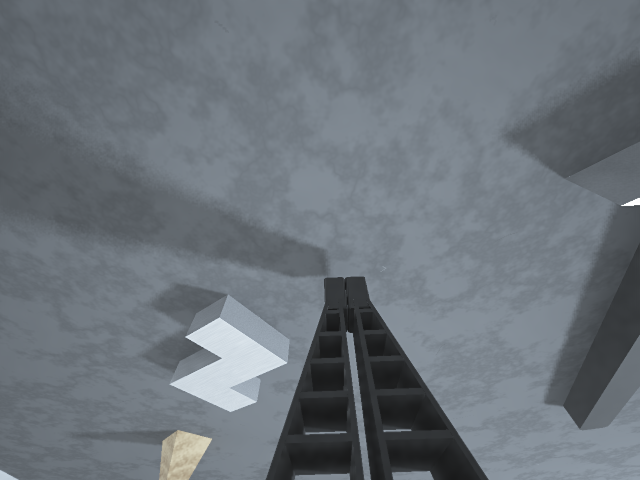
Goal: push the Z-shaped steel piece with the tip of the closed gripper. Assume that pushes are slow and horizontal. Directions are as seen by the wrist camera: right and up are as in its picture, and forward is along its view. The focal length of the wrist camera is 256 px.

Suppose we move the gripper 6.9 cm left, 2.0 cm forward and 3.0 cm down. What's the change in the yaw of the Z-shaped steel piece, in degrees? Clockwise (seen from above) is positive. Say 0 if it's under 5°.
-17

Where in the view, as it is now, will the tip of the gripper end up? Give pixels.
(223, 334)

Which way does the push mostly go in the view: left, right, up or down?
left

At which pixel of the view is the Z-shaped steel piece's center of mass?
(229, 362)
